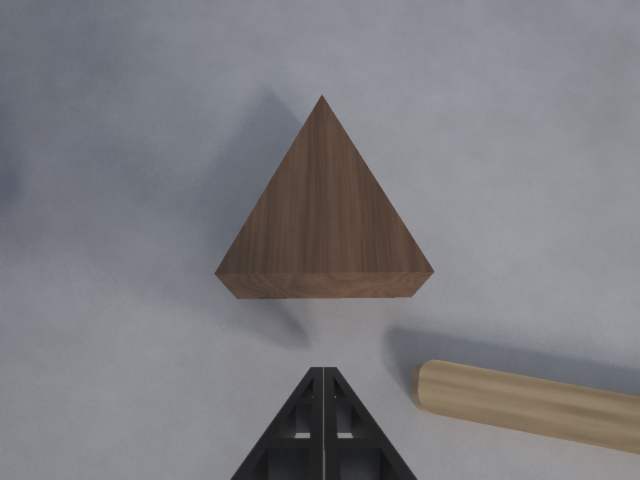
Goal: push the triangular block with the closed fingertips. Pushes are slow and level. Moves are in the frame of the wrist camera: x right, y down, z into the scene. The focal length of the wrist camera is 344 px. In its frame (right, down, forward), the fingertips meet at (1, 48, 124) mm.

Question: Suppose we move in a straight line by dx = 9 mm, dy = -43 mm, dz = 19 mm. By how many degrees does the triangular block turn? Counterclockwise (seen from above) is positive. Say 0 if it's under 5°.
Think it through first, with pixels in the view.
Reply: The push goes from (323, 373) to (344, 252).
In the view, it goes mostly up.
The center of mass is at (323, 223). Projected to the push's height, it's at (323, 229).
The push's line passes right of the center of mass.
Pushing up, right of the center of mass, turns it counterclockwise.
Answer: 8

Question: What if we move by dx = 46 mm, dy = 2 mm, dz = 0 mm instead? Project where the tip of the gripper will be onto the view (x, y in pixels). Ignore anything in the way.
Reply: (449, 377)
